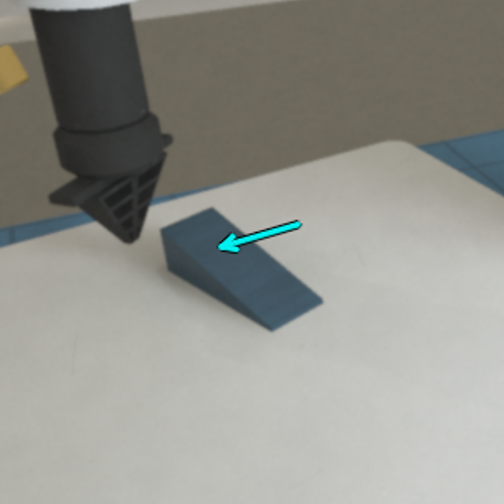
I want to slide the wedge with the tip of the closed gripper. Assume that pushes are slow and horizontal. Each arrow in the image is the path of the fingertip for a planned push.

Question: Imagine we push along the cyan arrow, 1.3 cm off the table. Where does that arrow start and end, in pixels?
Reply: From (298, 224) to (221, 246)

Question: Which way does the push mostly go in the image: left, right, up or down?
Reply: left

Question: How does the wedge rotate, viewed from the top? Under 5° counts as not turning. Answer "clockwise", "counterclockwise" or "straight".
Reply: counterclockwise
